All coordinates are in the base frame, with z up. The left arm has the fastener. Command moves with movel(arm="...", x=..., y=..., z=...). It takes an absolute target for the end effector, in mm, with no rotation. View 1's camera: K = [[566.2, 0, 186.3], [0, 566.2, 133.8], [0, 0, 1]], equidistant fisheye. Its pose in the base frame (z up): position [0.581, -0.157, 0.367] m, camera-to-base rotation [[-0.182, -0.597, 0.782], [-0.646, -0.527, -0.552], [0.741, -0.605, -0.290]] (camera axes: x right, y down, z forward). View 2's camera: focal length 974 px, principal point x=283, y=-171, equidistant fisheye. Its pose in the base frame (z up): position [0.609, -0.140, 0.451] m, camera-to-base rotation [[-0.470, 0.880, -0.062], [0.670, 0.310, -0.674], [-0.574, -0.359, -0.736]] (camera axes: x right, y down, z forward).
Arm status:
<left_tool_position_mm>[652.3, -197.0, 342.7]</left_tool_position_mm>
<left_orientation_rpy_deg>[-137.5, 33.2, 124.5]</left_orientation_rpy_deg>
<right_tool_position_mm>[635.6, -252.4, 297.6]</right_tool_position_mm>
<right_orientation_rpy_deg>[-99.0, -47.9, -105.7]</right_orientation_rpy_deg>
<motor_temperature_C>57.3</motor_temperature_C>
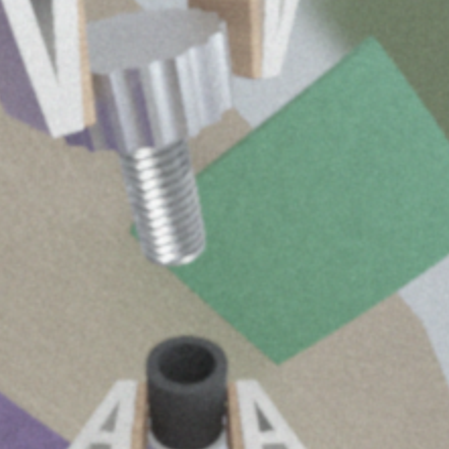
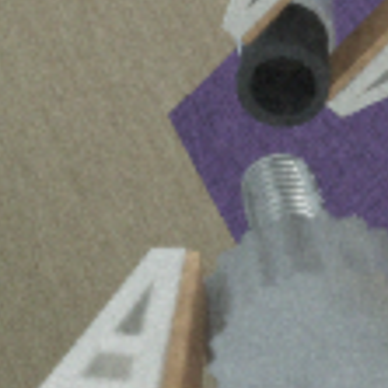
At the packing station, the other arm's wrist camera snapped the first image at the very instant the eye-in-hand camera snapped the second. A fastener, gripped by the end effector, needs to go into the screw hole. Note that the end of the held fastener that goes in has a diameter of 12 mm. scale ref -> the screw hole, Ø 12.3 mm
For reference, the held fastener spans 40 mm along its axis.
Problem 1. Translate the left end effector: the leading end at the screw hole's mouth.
movel(arm="left", x=642.4, y=-217.2, z=325.8)
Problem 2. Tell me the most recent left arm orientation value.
[-137.5, 33.2, 124.5]
